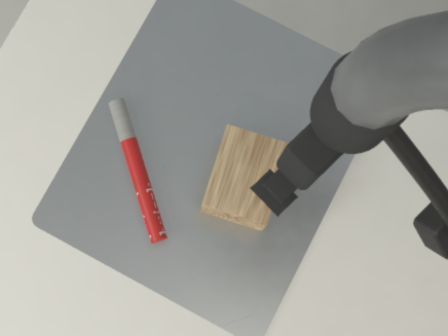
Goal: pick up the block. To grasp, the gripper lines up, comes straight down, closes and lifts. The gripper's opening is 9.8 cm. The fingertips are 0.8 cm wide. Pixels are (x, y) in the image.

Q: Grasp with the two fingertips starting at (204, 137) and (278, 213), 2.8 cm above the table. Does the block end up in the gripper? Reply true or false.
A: true
